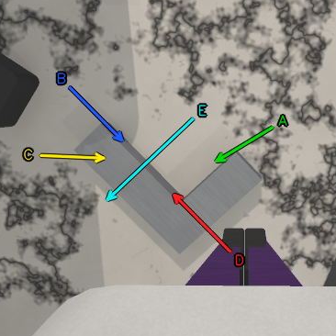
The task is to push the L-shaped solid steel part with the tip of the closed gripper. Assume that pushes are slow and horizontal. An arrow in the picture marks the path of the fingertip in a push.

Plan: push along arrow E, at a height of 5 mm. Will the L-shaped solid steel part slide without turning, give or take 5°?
No
